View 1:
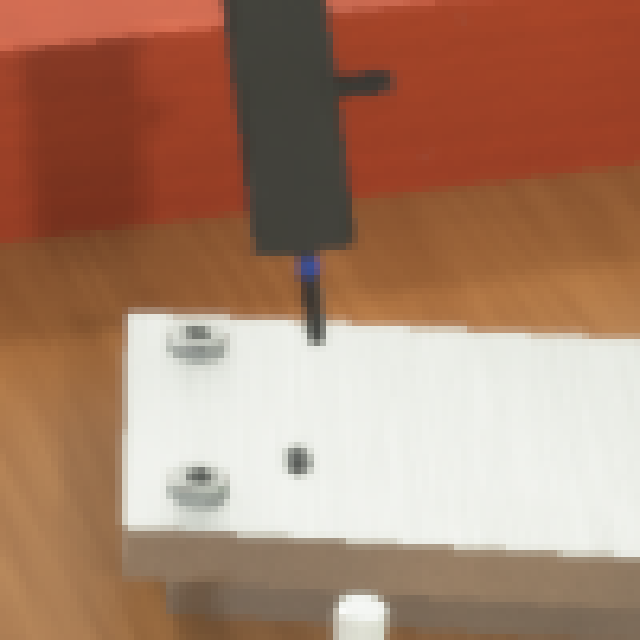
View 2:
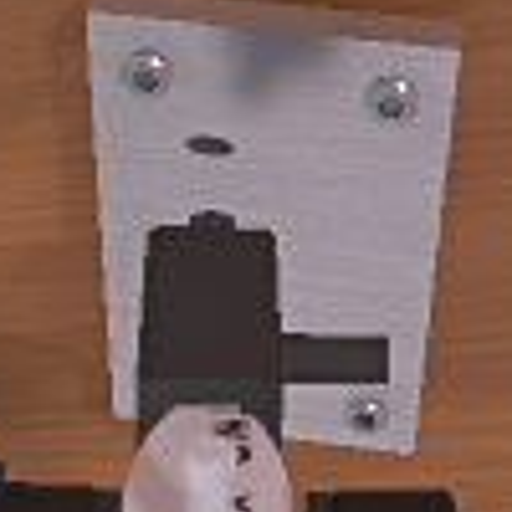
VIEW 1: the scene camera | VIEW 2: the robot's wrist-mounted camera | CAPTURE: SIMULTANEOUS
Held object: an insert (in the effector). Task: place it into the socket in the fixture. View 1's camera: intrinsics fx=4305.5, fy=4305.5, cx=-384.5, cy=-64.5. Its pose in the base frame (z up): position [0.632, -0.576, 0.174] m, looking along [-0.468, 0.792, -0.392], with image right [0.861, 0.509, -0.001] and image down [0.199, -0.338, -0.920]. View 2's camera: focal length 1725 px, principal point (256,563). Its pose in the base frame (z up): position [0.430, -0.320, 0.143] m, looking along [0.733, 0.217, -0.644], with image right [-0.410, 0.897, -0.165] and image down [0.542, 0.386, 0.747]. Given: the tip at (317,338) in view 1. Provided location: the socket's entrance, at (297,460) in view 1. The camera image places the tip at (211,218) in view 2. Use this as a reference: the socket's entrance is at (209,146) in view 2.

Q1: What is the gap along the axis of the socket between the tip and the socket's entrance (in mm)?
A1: 10
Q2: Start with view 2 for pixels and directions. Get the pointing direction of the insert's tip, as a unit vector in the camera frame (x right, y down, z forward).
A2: [-0.01, -0.63, 0.77]
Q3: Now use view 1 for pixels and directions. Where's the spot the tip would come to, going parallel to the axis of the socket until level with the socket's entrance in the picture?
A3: (309,448)
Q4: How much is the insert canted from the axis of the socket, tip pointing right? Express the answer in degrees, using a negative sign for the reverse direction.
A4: 11
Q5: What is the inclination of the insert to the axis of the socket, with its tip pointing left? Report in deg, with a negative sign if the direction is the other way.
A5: -11
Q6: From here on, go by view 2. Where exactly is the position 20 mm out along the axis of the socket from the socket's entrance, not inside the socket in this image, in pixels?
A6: (167,281)
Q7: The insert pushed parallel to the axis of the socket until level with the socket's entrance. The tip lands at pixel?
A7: (229,156)
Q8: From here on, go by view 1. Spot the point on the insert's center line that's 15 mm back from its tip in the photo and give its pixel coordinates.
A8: (293,148)
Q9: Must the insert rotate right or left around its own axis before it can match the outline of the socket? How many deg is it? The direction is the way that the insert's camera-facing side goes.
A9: 0°
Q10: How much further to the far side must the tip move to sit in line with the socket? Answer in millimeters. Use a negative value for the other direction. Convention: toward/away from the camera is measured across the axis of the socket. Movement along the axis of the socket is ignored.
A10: -2
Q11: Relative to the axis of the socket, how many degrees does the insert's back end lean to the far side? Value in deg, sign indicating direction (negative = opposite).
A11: 10
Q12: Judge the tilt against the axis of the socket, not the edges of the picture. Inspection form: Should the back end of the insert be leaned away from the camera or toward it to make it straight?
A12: The back end should be leaned 10° toward the camera.
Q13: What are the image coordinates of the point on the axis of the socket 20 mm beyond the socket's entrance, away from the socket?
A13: (314,225)
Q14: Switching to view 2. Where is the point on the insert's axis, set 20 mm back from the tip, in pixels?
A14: (210,334)
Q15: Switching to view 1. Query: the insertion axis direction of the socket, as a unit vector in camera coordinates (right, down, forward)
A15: [0.00, 0.92, 0.39]
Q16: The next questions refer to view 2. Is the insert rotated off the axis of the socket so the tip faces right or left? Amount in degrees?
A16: 7° left
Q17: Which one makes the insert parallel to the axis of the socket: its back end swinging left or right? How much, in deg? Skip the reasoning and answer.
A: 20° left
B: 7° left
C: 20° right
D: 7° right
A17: B
